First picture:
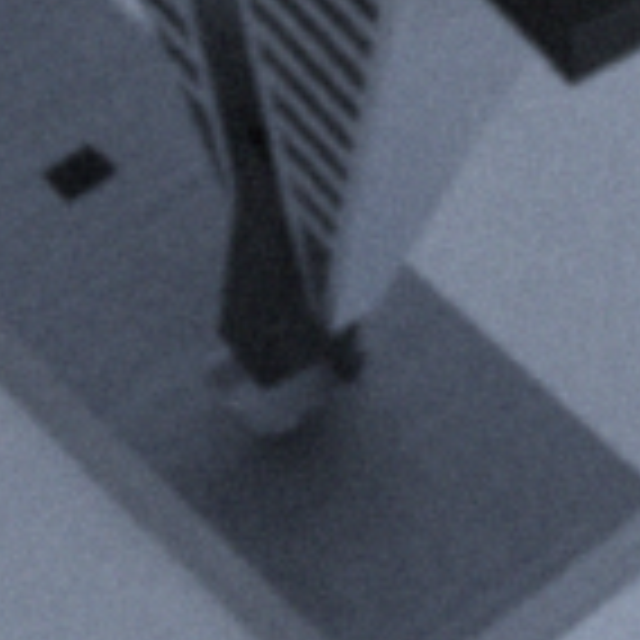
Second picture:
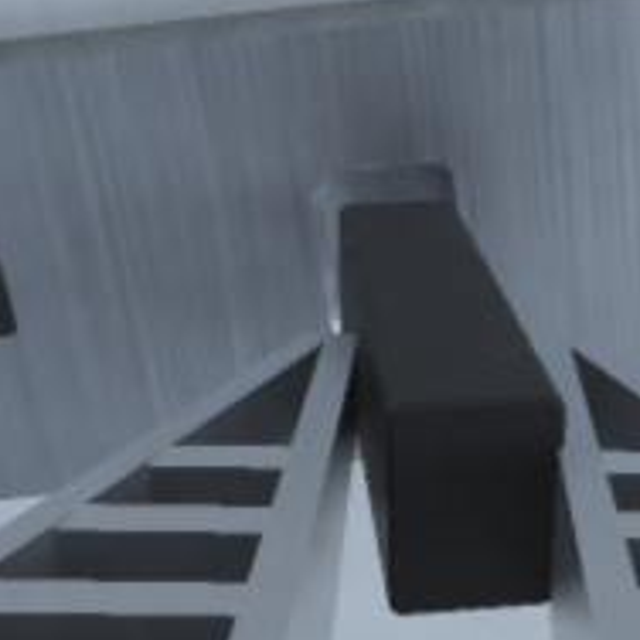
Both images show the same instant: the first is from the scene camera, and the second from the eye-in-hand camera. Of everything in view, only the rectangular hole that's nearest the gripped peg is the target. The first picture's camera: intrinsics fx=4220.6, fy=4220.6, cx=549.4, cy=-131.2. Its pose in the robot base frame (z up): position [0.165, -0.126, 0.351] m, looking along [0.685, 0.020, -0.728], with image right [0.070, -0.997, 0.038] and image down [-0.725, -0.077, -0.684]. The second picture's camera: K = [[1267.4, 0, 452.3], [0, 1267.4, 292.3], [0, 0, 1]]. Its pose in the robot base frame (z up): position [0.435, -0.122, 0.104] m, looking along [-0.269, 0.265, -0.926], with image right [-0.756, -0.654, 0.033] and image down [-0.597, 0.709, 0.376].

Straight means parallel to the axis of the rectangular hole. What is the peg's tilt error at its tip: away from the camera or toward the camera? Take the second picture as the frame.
The tip is off by 2.1° away from the camera.
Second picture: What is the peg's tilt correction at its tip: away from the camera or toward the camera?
The tip needs 2.1° toward the camera.
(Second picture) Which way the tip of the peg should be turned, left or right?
It should be turned to the right.
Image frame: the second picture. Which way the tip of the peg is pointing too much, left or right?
It points too much to the left.
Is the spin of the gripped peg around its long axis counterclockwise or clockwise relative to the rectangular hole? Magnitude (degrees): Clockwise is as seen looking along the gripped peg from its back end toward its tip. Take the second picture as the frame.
6.9° clockwise
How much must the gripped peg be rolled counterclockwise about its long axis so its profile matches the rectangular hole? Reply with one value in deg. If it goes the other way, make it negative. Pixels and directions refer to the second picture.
6.9
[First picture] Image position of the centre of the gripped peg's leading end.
(287, 335)
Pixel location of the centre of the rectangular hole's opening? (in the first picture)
(286, 366)
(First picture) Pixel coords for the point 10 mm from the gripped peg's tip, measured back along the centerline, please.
(296, 280)
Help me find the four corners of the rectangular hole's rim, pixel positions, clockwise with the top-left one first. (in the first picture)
(200, 370), (303, 299), (371, 362), (268, 435)
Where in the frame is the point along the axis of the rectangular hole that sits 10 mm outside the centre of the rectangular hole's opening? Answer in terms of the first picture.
(285, 304)
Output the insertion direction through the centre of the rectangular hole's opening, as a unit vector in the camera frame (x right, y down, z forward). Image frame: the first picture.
[-0.04, 0.68, 0.73]
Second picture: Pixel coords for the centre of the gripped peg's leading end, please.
(397, 277)
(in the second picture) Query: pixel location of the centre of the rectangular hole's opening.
(395, 253)
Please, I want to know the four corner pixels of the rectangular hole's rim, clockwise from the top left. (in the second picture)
(316, 178), (452, 162), (470, 324), (341, 338)
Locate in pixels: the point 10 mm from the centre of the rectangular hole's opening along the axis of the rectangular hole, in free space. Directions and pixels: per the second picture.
(393, 302)
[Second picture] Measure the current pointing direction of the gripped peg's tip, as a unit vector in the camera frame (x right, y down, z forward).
[-0.15, -0.34, 0.93]
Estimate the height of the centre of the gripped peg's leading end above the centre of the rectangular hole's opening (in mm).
5.3
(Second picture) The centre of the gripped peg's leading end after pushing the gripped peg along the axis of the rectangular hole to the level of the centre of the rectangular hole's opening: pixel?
(398, 252)
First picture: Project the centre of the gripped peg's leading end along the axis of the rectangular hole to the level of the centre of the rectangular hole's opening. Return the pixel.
(287, 368)
